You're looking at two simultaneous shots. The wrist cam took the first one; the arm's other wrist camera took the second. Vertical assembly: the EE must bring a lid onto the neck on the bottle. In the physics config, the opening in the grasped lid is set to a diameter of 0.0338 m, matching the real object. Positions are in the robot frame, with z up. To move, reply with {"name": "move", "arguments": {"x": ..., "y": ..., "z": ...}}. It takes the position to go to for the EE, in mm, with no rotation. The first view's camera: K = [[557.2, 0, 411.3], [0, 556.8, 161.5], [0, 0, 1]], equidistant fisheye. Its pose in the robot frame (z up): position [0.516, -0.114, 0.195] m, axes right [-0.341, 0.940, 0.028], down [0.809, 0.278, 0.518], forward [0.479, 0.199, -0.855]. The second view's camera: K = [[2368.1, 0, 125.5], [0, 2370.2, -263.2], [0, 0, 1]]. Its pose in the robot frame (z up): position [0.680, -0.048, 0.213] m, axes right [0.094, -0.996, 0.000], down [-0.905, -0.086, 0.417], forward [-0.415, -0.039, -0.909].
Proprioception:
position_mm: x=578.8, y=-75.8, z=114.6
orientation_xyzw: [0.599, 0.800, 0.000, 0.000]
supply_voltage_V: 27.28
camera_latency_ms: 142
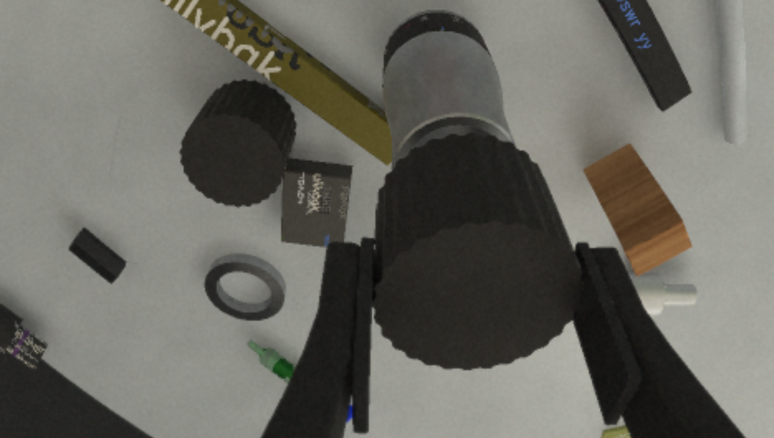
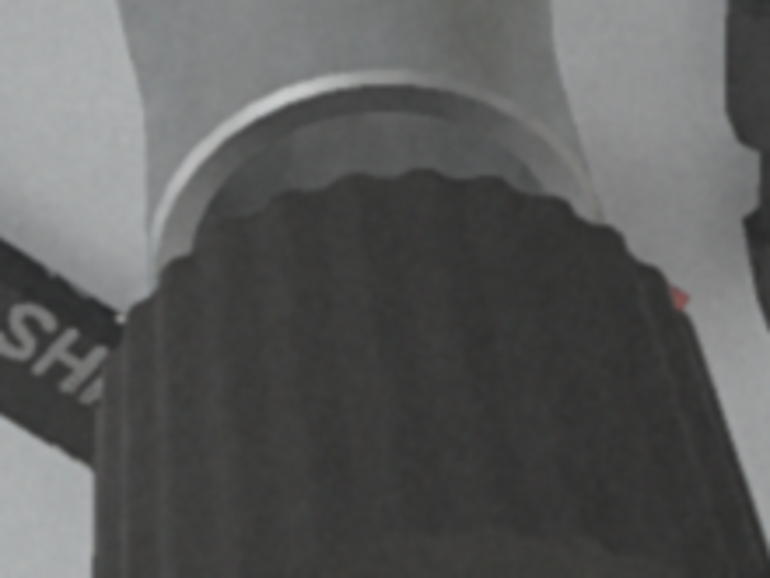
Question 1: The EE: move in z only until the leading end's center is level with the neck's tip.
{"name": "move", "arguments": {"x": 578.8, "y": -75.8, "z": 99.1}}
